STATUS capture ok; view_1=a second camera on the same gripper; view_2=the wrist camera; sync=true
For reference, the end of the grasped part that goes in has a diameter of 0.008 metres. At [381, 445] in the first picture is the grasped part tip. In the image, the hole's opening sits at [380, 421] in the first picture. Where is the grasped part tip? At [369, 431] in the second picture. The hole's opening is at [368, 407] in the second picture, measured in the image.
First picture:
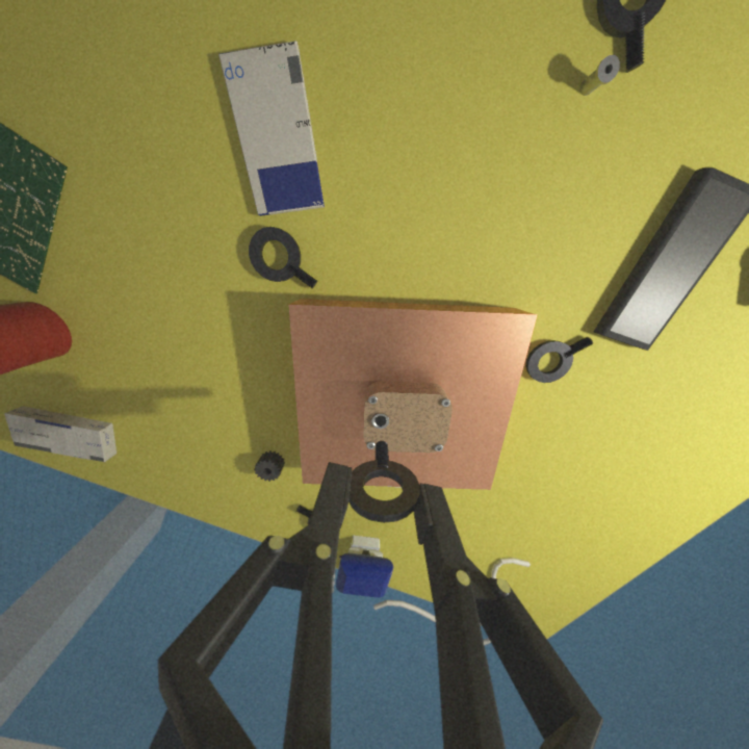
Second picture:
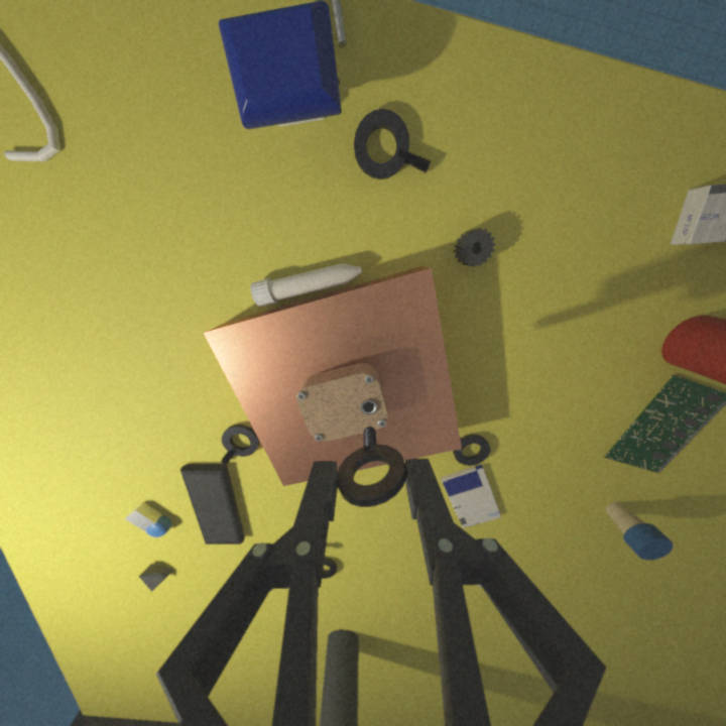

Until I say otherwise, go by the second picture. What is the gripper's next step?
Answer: It's lined up and straight, so slide it straight in.
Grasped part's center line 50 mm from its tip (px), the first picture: [383, 517]
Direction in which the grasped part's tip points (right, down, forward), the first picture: [0.00, -0.38, 0.93]
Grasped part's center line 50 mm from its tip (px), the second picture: [372, 500]
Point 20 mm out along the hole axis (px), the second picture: [369, 424]
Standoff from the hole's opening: 27.1 mm
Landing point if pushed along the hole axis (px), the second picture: [368, 407]
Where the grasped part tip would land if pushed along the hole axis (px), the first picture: [380, 421]
